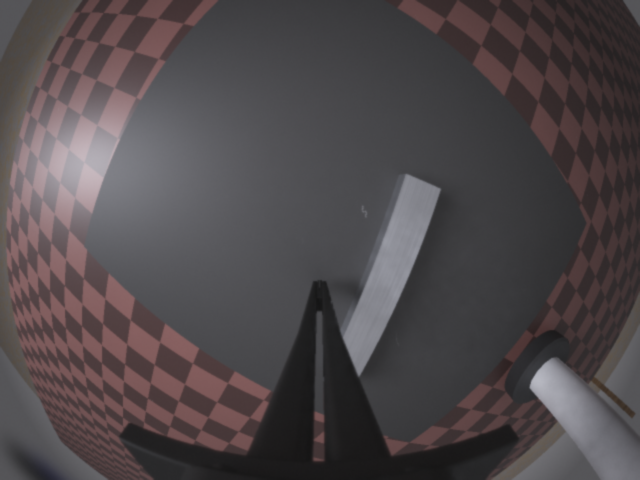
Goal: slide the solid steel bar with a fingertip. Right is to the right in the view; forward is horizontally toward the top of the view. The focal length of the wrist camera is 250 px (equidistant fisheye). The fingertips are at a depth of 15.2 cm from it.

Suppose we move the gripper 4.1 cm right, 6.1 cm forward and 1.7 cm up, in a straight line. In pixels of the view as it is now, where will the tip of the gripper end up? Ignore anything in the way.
[399, 187]

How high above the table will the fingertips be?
2.3 cm

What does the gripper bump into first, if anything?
Nothing

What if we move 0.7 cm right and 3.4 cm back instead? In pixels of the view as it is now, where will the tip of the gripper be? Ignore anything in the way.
[330, 332]

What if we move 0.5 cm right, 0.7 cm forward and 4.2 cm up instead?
[330, 307]
